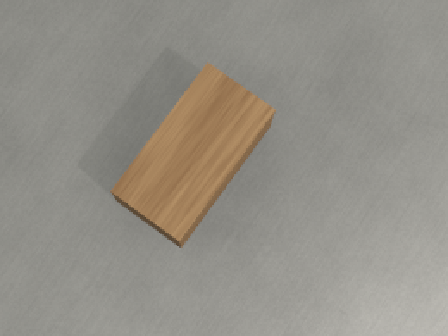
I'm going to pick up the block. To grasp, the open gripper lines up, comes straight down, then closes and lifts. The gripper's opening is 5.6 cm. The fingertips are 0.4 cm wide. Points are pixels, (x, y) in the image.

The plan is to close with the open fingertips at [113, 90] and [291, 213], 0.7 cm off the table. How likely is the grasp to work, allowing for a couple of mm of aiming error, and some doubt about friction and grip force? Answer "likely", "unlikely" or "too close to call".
likely
